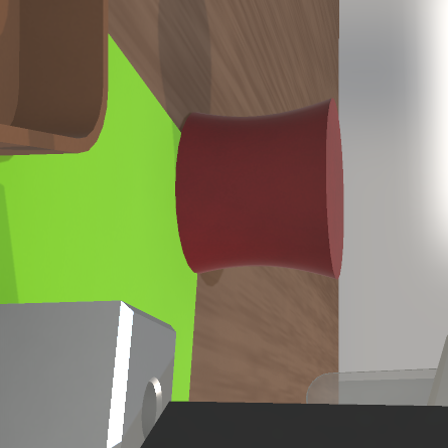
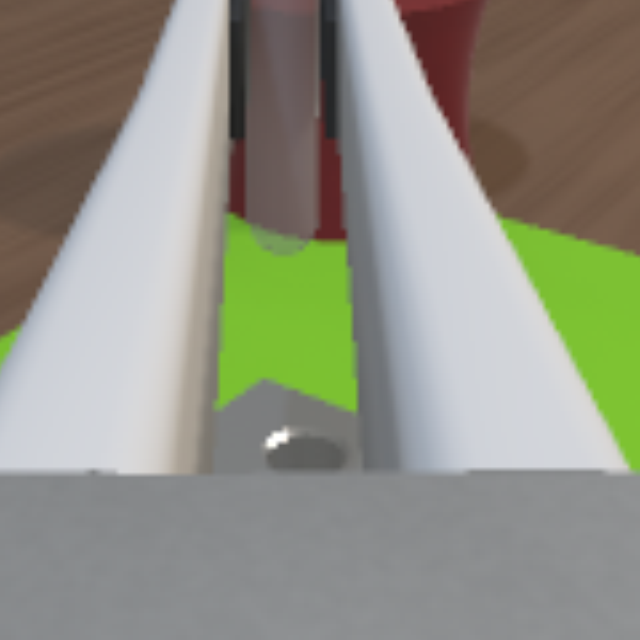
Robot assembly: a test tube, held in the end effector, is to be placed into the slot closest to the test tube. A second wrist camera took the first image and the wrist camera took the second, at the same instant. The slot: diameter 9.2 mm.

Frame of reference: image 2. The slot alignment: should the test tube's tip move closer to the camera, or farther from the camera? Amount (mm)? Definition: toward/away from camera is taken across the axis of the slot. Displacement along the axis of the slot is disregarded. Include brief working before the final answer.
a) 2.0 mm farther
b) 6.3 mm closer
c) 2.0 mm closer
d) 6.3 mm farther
Image 2: tip at (283, 250), slot at (305, 451)
Image 1: tip at (306, 399), slot at (152, 410)
Let g be the gap along the axis, d the offset away from image 2's camera, and s the offset to the right in image 2
s ≈ -2.5 mm
In image 2 it looks 21.4 mm out along the axis: 0.85 g + 0.53 d = 21.4
In image 1 it looks -1.0 mm across the axis (down is positive): -0.54 d + 0.84 s = -1.0
Solving: g = 26.4 mm, d = -2.0 mm
=> a
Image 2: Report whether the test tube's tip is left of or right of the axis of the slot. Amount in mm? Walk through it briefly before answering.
Tip at (283, 250), slot at (305, 451)
Gap along the axis ≈ 26.4 mm
Pushed straight in, it lands at (285, 461)
Its miss has a component of 20.7 px left
Scale that way ≈ 8.42 px/mm
Offset = 20.7 / 8.42 = 2.5 mm
=> Left, 2.5 mm
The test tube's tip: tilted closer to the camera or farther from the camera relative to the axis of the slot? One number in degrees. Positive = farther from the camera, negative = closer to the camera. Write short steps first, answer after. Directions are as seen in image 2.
Tip at (283, 250)
20 mm back along its center line: (283, 82)
If it were straight, that would be at (281, 84)
The difference has a component of 2.6 px farther from the camera
At about 2.96 px/mm, that's 2.6 / 2.96 = 0.9 mm
Its back end leans asin(0.9 / 20) = 3° that way, so its tip points closer to the camera
=> -3
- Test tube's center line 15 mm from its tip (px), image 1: (397, 395)
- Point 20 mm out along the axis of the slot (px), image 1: (271, 406)
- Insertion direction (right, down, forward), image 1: [-1.00, 0.03, 0.01]
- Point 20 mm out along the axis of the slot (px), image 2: (304, 294)
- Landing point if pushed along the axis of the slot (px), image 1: (147, 403)
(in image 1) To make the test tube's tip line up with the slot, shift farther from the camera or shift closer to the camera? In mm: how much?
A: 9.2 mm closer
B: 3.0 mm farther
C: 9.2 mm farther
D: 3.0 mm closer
B
